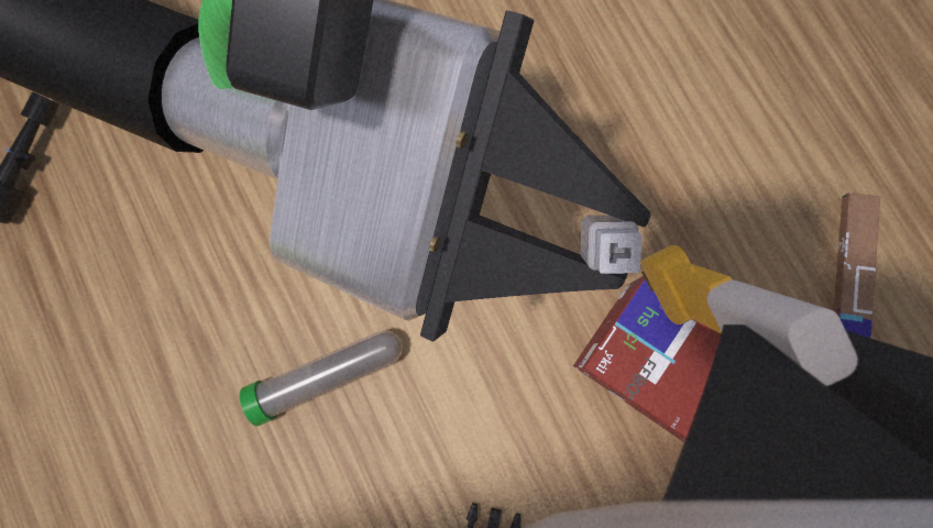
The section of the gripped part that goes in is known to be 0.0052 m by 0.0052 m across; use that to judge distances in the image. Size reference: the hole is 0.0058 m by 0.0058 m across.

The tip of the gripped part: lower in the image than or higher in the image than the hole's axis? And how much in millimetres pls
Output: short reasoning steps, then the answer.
Tip at (655, 276), hole at (620, 253)
Gap along the axis ≈ 19.7 mm
Pushed straight in, it lands at (634, 257)
Its miss has a component of 3.9 px down in the image
Scale that way ≈ 3.51 px/mm
Offset = 3.9 / 3.51 = 1.1 mm
So: 1.1 mm lower
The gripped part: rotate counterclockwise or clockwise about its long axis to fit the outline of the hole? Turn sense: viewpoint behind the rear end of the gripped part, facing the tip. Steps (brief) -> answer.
Across its tip, its midline runs from (645, 280) to (664, 271)
Matched to the hole, that would run from (644, 276) to (665, 275)
So it's rolled about 27° counterclockwise
So: Clockwise
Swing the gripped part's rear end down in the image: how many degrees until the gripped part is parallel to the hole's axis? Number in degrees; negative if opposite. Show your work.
Tip at (655, 276)
50 mm back along its center line: (744, 314)
If it were straight, that would be at (742, 355)
The difference has a component of 40.0 px up in the image
At about 5.76 px/mm, that's 40.0 / 5.76 = 6.9 mm
Its rear end leans asin(6.9 / 50) = 8° that way, so its tip points down in the image
So: 8
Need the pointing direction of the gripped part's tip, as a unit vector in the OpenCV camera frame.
[0.03, -0.12, 0.99]
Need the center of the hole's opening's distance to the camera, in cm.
17.2 cm
